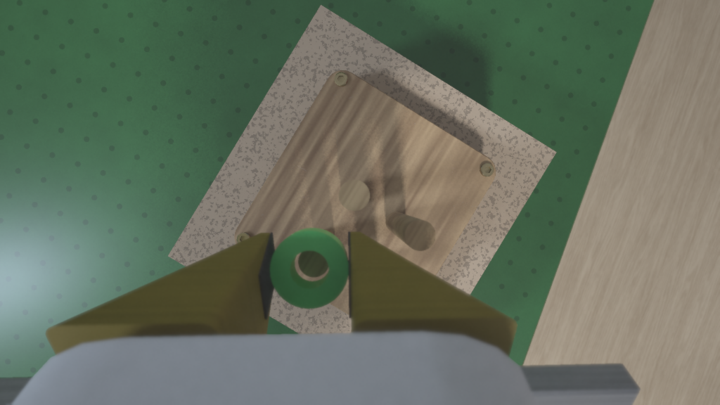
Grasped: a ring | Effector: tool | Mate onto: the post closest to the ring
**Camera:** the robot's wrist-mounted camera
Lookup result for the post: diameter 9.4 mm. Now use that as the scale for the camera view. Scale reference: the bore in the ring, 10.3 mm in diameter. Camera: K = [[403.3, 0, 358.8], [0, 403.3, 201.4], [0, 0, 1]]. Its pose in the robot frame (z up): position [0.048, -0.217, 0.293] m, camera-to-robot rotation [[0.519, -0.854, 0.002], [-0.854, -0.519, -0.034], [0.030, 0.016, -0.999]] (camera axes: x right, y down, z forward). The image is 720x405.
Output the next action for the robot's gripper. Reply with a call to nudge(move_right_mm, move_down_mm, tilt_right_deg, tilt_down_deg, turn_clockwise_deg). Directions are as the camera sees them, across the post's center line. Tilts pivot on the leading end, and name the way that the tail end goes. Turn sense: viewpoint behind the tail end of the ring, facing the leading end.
nudge(0.1, 0.1, 0, 0, 0)
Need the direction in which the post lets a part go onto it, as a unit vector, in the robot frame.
[0.00, 0.00, -1.00]
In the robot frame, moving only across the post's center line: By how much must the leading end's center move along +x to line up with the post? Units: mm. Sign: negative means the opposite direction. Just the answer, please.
0
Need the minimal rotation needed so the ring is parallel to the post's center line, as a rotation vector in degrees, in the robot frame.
[0, 0, 0]
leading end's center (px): [312, 263]
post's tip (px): [313, 261]
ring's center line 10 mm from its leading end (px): [309, 269]
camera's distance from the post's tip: 12.4 cm
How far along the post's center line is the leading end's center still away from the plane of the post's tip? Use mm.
Unclear from nearly end-on: probably 0 to 10 mm. A side view would settle it.
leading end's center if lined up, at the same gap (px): [312, 263]
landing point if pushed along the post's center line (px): [313, 261]
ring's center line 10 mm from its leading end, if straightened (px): [309, 269]
